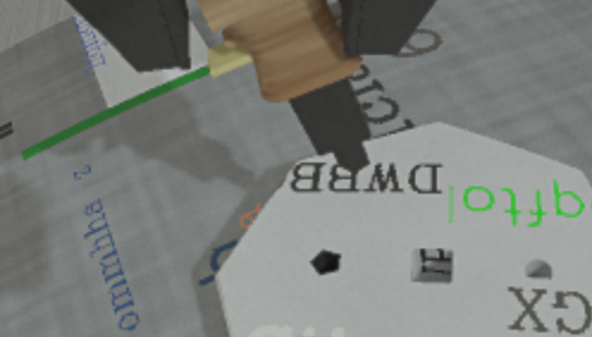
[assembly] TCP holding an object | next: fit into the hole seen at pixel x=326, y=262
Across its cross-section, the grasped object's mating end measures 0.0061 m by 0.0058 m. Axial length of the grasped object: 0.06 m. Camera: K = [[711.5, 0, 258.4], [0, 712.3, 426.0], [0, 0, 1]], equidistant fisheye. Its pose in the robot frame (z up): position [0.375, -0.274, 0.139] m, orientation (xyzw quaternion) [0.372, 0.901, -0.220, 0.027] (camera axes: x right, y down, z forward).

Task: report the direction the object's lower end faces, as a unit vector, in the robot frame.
[-0.15, 0.13, -0.98]
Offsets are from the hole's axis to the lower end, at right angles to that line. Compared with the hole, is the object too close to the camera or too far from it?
Too far
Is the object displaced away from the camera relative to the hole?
Yes
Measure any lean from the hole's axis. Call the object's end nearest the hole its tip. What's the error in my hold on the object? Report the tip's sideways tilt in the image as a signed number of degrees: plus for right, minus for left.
11°
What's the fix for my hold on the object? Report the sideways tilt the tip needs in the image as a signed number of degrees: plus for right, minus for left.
-11°
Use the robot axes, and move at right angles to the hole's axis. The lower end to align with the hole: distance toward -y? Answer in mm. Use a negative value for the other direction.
3.0
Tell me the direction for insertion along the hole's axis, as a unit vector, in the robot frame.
[0.00, 0.00, -1.00]
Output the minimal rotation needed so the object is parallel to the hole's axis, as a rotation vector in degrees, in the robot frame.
[-7, -9, 0]
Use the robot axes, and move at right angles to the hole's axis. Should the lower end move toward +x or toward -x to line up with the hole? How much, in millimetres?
+x, 9.8 mm
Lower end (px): [355, 162]
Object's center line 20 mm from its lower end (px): [319, 88]
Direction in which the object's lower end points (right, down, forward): [0.40, 0.34, 0.85]
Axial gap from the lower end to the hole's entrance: 25.2 mm
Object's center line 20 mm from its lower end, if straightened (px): [342, 82]
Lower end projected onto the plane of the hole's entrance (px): [367, 241]
